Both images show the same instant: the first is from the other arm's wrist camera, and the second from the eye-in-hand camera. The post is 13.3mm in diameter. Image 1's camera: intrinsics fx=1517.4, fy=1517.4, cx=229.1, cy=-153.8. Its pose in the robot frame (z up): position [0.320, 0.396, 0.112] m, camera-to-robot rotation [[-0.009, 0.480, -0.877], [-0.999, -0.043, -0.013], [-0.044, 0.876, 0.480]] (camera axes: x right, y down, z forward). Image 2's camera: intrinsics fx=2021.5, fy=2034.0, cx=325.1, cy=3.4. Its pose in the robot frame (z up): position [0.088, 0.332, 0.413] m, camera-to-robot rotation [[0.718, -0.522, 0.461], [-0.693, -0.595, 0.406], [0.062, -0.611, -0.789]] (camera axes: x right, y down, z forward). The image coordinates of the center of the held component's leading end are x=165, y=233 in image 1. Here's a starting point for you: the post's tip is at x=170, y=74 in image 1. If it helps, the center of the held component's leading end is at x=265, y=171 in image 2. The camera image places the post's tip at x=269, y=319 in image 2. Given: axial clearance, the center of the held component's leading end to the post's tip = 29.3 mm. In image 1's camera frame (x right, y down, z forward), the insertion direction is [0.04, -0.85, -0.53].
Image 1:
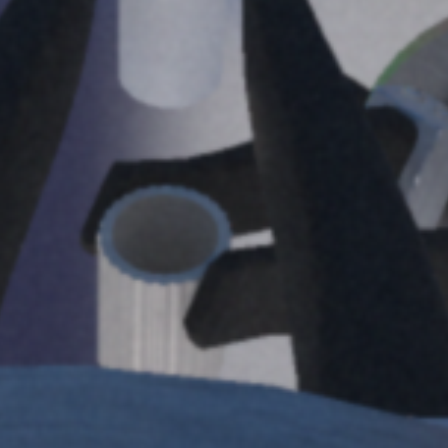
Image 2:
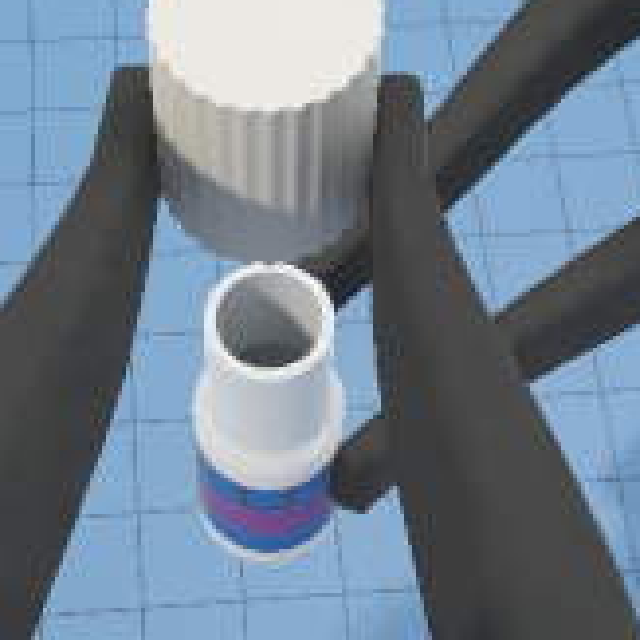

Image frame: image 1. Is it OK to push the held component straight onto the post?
Yes. It's lined up and straight, so guide it straight on.
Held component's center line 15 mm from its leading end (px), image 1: x=163, y=307
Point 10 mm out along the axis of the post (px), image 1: x=168, y=132
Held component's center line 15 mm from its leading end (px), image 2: x=265, y=78
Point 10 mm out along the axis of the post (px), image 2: x=269, y=272
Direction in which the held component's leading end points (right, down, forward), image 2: [-0.03, 0.58, 0.81]
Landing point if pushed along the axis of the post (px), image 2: x=265, y=321
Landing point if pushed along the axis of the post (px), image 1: x=169, y=72
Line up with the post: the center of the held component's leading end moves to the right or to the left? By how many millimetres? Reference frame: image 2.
0 mm
